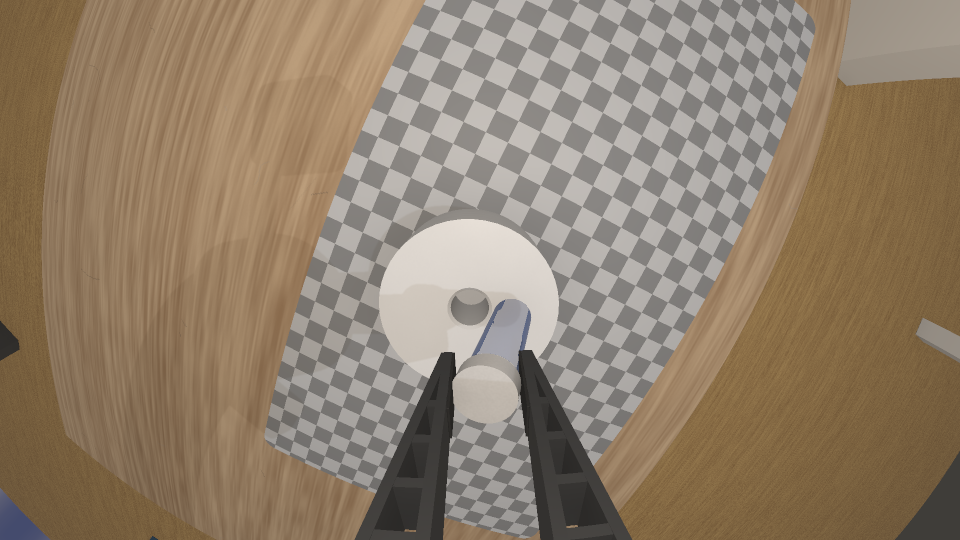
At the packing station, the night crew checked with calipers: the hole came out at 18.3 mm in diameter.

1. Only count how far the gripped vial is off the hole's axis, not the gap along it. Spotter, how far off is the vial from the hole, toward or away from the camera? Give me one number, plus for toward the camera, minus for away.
-2 mm

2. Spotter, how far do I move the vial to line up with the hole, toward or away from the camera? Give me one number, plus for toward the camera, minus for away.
+2 mm

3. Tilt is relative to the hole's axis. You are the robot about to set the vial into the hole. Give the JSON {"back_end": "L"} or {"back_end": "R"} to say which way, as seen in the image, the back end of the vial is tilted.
{"back_end": "L"}

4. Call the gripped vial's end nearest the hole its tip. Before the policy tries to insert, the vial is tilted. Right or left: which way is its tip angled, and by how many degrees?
Right, 11 degrees

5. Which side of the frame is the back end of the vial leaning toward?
Left

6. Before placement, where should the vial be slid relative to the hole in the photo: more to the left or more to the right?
It should be slid more to the left.

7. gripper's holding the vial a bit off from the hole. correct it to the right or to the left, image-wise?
to the left
